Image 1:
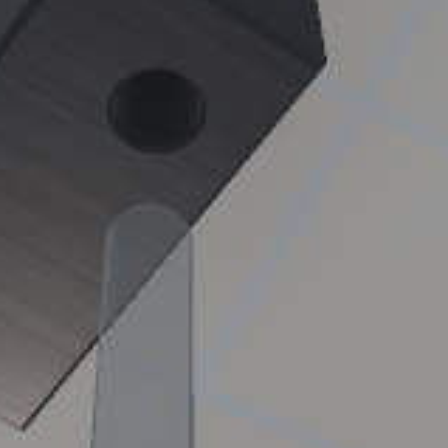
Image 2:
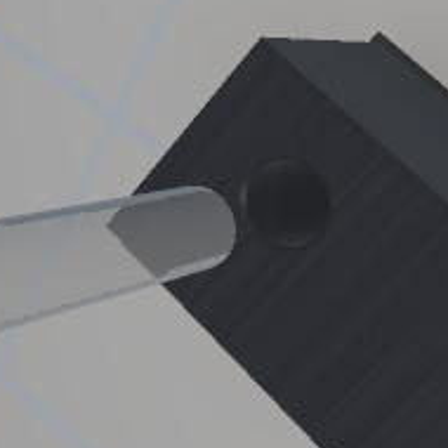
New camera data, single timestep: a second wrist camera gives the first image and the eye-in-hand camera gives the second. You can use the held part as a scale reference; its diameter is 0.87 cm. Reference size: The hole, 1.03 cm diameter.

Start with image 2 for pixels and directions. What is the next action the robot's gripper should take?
It's lined up and straight, so guide it straight in.
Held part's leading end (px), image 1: [149, 237]
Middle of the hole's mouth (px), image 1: [157, 111]
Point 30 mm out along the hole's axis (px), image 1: [152, 262]
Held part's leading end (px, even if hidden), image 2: [199, 226]
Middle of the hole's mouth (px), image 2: [285, 203]
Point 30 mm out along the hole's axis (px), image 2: [180, 227]
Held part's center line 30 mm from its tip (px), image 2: [58, 260]
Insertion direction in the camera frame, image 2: [0.57, 0.00, 0.82]
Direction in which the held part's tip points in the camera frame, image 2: [0.56, 0.00, 0.83]
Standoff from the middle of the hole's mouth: 25 mm
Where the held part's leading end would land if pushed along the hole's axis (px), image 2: [286, 206]
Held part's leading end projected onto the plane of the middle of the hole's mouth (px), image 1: [154, 111]
